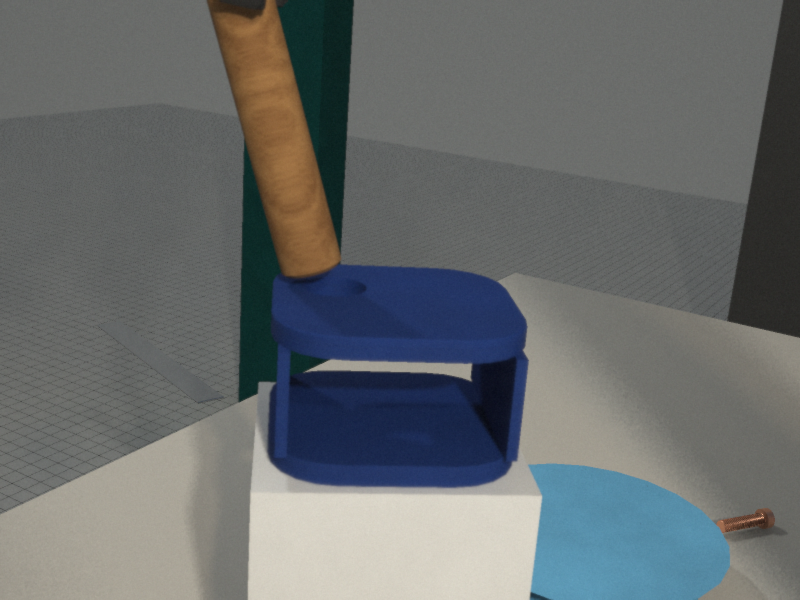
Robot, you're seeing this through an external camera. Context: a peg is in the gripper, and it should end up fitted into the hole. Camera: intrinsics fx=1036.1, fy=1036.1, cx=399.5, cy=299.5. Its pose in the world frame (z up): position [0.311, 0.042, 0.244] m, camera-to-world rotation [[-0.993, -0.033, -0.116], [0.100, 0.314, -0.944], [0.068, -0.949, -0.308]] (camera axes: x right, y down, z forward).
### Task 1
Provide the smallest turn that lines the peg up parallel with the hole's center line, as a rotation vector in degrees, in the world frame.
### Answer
[-3, -17, 0]
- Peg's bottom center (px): (312, 269)

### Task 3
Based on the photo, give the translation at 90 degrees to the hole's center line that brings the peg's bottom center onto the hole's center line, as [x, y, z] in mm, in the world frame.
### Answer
[-6.3, 1.4, 0.0]
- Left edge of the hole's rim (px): (302, 284)
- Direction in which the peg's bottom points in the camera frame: [0.23, 0.93, 0.28]

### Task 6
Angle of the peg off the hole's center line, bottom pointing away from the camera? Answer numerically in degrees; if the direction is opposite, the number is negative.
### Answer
-2

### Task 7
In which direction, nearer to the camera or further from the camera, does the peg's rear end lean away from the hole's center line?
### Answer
Further
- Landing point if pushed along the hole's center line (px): (311, 284)

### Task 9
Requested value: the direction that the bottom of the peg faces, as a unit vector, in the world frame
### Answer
[-0.29, 0.05, -0.96]
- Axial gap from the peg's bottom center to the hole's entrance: 4.4 mm
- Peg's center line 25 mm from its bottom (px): (289, 182)
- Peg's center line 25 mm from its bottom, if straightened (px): (316, 180)
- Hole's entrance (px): (334, 286)

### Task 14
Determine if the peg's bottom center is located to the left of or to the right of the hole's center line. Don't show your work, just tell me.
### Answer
Left

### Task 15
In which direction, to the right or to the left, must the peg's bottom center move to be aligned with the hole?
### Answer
Right

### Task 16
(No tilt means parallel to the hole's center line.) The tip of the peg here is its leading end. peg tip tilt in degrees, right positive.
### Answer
17

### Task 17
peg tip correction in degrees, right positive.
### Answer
-17
